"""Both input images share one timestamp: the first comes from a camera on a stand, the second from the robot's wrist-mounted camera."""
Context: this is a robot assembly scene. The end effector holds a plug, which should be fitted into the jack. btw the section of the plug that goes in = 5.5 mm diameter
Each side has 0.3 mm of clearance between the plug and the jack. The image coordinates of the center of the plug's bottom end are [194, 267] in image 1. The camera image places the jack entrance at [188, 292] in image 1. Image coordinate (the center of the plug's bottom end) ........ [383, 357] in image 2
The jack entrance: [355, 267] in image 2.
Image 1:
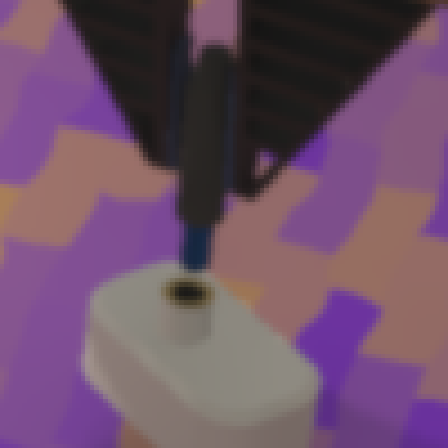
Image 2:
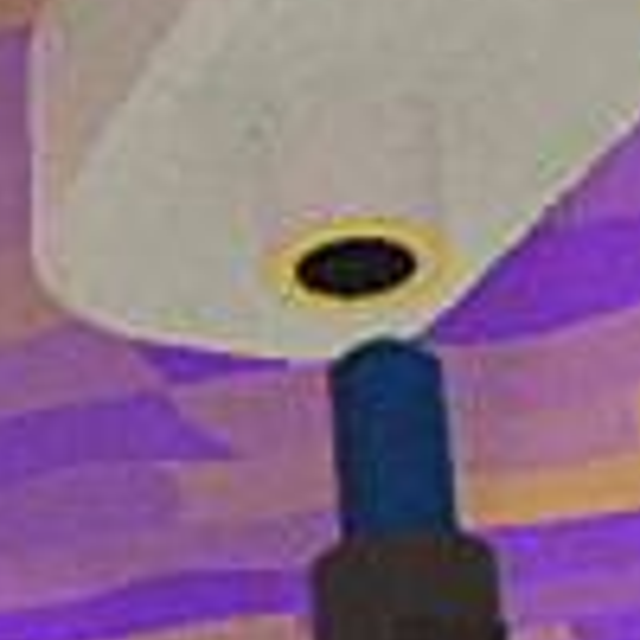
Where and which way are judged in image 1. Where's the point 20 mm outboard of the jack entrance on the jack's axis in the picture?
[201, 197]
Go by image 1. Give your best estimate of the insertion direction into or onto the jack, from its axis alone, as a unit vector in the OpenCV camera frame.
[-0.01, 0.71, 0.70]
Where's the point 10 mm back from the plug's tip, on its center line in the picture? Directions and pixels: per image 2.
[400, 548]
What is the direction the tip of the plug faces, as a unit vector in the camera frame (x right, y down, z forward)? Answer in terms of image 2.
[-0.07, -0.95, 0.32]
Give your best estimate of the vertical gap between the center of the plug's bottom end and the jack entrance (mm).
5 mm
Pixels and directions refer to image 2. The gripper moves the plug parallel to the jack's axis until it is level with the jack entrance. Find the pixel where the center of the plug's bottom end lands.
[375, 267]
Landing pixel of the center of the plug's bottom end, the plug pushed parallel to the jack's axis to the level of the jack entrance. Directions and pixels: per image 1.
[191, 290]
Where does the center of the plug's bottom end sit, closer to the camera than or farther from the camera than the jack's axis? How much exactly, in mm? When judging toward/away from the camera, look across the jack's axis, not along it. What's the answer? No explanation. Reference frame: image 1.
Farther, 1 mm
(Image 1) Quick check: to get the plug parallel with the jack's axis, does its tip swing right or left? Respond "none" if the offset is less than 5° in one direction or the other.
none
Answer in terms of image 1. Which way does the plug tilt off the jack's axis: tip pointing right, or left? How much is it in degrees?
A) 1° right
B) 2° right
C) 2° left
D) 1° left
B
